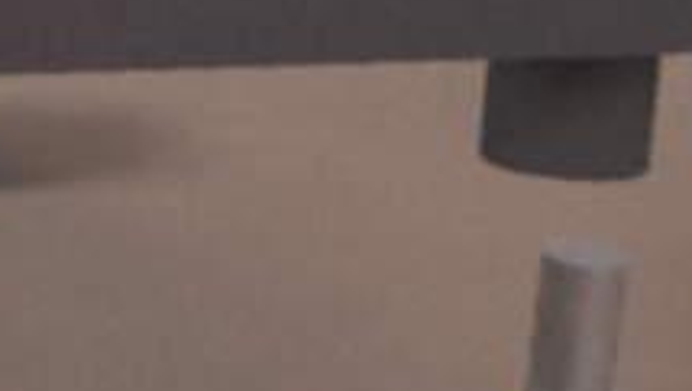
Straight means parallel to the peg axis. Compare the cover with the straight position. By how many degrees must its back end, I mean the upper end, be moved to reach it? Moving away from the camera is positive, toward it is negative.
-5.2°

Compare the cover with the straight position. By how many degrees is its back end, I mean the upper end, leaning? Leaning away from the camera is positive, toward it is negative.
+5.2°

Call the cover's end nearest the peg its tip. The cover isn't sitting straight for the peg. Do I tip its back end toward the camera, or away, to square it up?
Toward

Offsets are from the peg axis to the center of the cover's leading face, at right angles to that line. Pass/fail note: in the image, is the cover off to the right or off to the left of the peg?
Off to the left

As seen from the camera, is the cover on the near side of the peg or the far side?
near
